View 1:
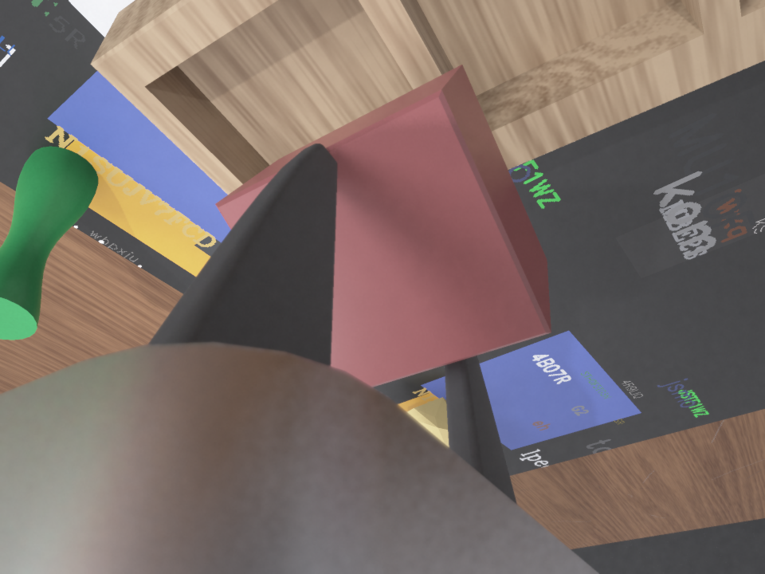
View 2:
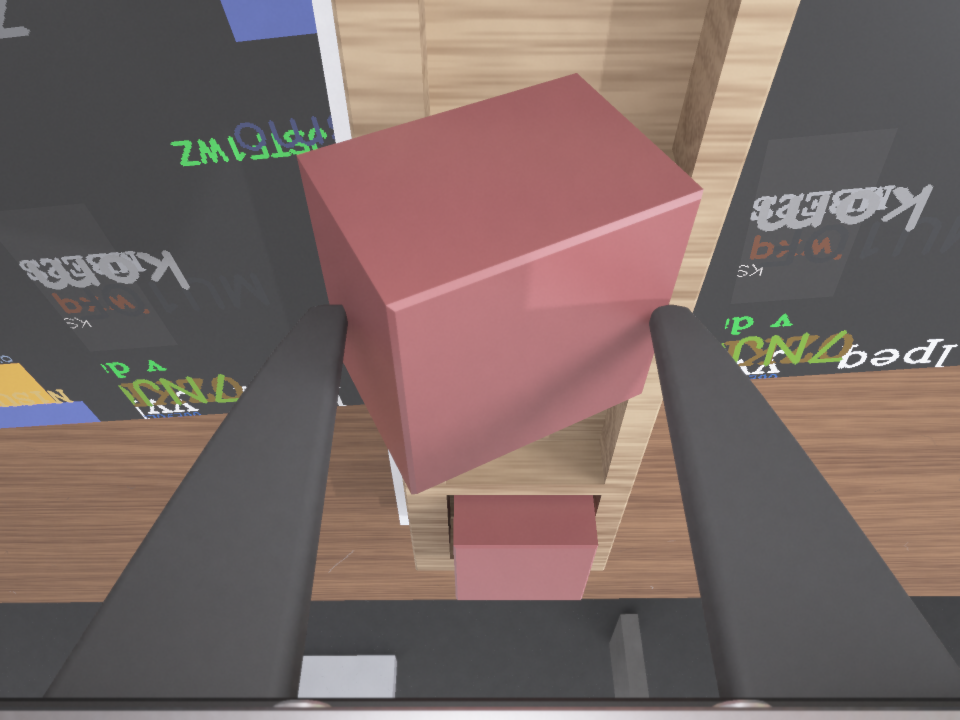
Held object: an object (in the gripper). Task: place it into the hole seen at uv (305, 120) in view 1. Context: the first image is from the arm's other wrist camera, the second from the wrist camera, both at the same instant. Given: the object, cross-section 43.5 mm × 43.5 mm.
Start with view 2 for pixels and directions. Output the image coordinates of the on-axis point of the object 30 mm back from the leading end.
(539, 353)

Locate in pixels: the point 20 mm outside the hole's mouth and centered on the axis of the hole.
(581, 157)

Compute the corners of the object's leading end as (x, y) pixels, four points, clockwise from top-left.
(300, 155), (569, 76), (547, 275), (343, 352)

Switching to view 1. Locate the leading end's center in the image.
(411, 207)

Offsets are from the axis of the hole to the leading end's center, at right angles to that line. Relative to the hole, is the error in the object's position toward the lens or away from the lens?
Away from the lens

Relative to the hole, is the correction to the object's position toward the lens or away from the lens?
Toward the lens

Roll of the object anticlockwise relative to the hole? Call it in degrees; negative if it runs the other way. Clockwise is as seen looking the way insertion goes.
0

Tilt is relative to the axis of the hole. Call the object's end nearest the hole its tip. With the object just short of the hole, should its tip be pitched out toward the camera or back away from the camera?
Out toward the camera

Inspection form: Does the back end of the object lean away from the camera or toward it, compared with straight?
The back end leans 23° toward the camera.

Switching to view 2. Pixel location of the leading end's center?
(446, 226)

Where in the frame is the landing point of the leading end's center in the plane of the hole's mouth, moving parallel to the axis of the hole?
(448, 158)

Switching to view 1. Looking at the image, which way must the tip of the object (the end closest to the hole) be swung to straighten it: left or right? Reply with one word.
left

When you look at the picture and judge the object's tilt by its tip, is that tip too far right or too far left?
The tip is too far right.

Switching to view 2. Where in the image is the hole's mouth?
(570, 82)

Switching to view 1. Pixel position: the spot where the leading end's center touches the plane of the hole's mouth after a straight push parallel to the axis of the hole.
(408, 154)

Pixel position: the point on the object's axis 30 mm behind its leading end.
(381, 265)

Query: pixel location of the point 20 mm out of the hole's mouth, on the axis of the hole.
(298, 180)

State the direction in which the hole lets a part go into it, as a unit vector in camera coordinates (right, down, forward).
[-0.01, -0.78, 0.63]

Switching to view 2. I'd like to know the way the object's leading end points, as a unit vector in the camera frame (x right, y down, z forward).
[-0.46, -0.70, 0.55]

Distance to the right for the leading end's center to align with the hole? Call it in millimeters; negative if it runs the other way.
21.3

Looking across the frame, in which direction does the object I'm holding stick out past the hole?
To the left.
